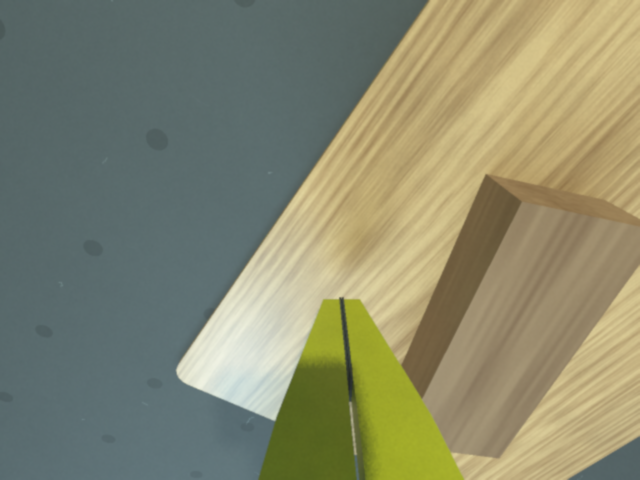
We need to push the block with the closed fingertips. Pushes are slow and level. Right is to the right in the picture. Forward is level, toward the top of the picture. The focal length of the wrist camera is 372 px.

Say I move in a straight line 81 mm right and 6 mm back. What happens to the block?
It slides, and turns clockwise by about 30° (seen from above).

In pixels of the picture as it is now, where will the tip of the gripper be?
(549, 318)
